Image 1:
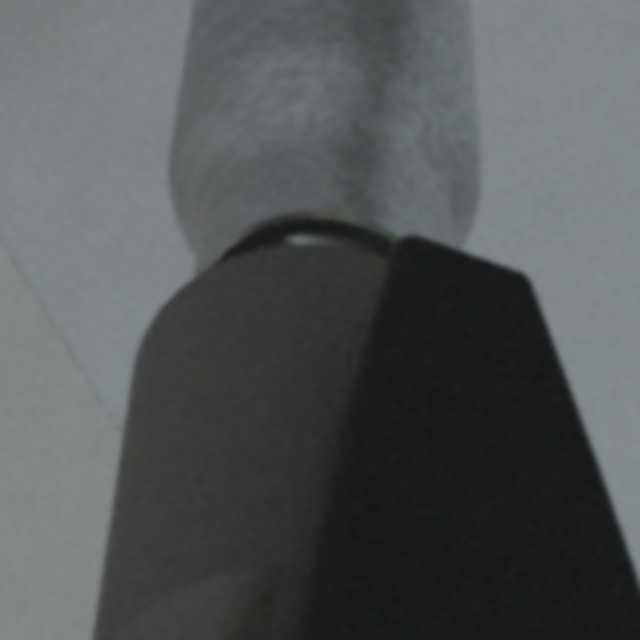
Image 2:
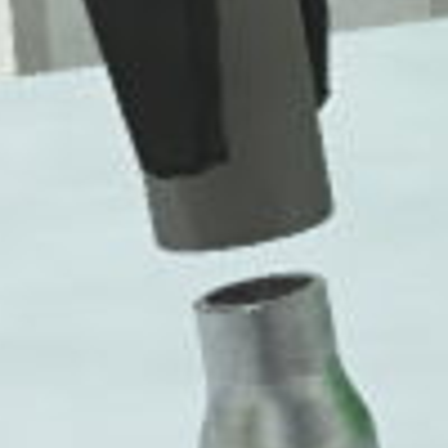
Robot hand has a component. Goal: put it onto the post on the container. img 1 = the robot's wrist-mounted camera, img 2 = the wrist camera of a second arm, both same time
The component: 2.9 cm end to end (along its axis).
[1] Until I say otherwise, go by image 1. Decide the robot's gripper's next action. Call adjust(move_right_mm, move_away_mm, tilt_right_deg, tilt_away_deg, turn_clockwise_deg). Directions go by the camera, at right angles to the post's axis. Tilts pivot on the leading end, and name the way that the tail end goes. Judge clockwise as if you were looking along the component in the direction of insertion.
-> adjust(0.2, -0.2, 0, 0, 0)
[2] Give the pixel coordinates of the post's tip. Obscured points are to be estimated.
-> x=317, y=326
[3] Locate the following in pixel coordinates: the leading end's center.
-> x=311, y=397
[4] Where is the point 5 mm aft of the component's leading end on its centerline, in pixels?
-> x=309, y=447
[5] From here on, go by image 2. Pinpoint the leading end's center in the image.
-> x=245, y=228
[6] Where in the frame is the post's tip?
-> x=259, y=290
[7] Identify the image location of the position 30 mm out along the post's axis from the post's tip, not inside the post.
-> x=212, y=34
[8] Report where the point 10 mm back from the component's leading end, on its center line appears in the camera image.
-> x=230, y=143
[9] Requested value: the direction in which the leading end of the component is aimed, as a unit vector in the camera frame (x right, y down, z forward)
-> [0.15, 0.98, 0.14]
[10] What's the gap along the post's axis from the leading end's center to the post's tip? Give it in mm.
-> 7.4 mm
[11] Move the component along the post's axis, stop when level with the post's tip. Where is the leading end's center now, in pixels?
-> x=257, y=290
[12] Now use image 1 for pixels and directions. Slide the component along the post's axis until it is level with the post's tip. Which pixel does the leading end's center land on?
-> x=314, y=328
